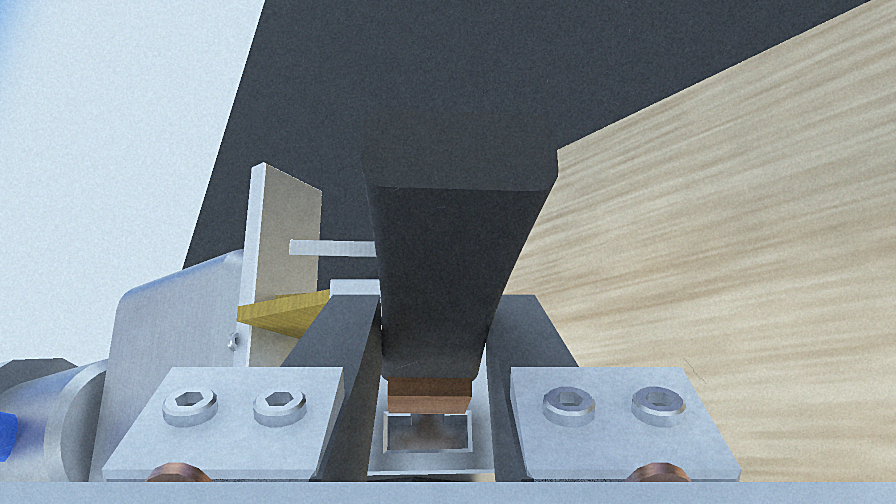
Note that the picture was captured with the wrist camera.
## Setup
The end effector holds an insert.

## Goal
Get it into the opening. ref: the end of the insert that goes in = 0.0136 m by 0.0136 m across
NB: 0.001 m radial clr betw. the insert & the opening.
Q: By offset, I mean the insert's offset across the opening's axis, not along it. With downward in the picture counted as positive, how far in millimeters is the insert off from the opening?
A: -3.6 mm
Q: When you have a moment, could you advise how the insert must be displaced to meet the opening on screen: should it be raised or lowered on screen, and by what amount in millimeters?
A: Lowered, 3.6 mm
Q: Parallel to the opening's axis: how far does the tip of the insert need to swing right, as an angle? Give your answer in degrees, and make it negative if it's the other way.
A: 2
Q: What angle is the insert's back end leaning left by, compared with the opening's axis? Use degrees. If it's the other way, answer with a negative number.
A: -2
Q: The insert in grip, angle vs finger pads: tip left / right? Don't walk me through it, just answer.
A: Left
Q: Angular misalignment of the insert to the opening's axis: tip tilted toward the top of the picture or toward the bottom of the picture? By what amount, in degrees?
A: 1° down
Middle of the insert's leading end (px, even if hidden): [426, 377]
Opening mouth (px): [427, 407]
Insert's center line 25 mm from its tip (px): [432, 336]
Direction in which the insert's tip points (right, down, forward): [-0.06, 0.40, 0.91]
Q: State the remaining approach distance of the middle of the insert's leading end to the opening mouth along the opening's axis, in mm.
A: Hard to tell when looking along the axis: roughly 0 to 14 mm. A side view would settle it.
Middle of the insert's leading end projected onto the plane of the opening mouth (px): [426, 389]
